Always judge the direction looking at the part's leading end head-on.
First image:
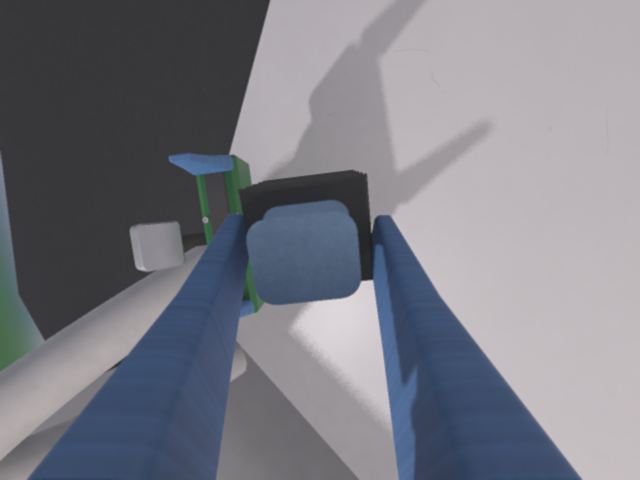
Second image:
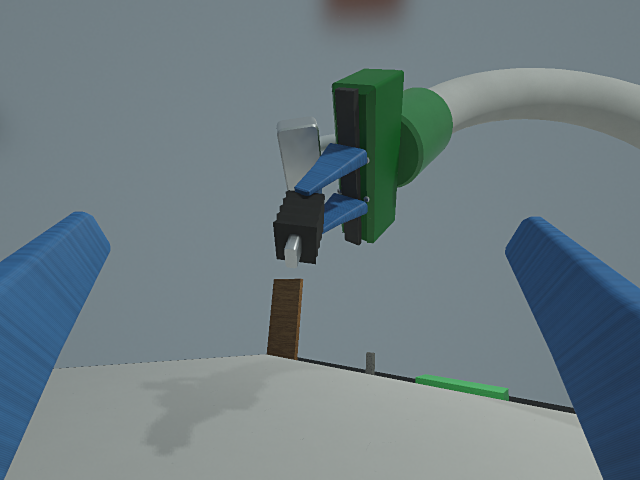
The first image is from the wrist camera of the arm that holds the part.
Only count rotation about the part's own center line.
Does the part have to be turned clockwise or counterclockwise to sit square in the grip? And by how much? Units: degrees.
Counterclockwise, 8°
